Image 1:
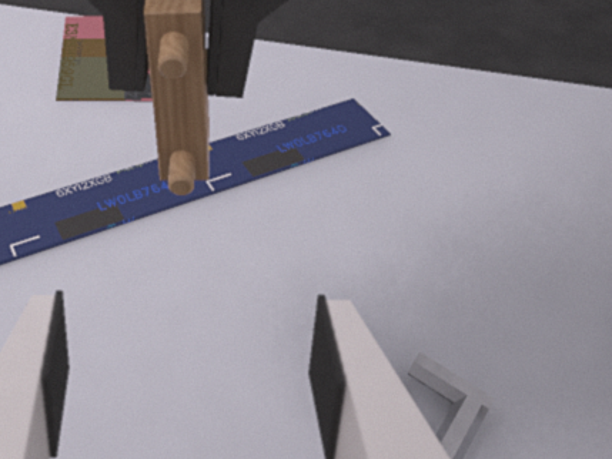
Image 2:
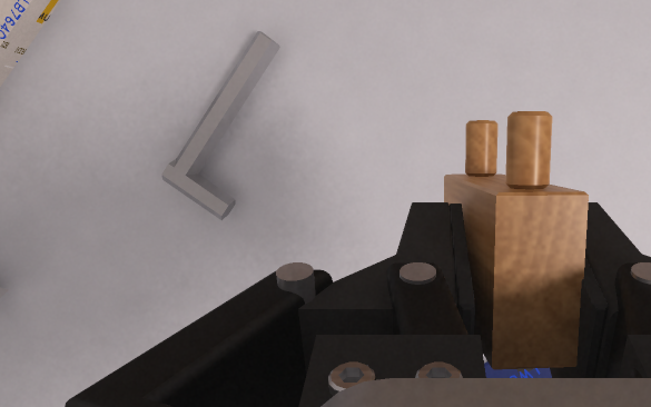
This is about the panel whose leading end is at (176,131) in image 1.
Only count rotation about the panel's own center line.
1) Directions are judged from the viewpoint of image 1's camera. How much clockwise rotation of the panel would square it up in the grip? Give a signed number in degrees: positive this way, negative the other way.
6
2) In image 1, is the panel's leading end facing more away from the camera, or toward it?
toward
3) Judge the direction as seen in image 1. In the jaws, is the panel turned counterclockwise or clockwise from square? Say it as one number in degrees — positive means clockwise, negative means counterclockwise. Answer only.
-6
